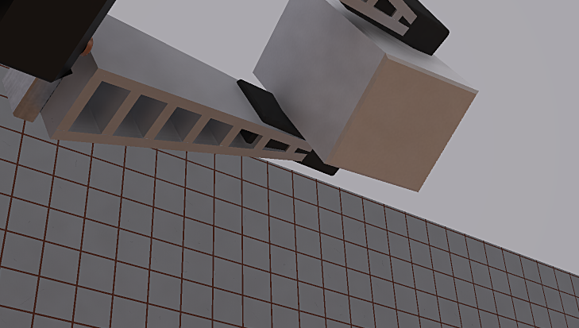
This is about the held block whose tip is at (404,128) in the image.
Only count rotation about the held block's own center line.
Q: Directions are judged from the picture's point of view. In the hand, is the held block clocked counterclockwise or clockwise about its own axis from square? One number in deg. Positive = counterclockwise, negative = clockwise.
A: 7.7

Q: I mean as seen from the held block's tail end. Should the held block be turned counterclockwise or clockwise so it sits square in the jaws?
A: counterclockwise
